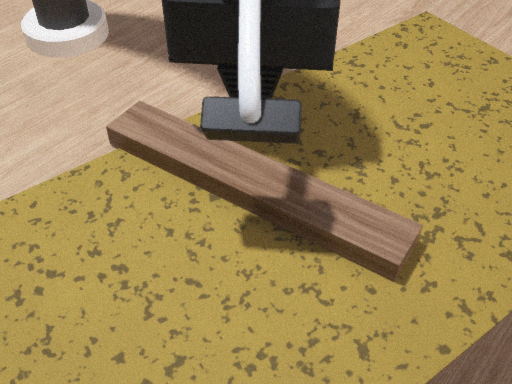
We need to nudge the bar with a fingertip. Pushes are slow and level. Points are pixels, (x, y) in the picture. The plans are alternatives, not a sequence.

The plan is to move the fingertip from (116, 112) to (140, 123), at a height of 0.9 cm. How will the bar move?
It slides along with almost no turn.

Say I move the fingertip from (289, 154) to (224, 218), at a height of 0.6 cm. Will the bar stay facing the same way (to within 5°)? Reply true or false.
false

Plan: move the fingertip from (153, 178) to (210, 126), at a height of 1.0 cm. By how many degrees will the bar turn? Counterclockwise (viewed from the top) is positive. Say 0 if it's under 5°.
-26

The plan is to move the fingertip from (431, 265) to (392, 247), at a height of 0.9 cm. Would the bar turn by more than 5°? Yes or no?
No
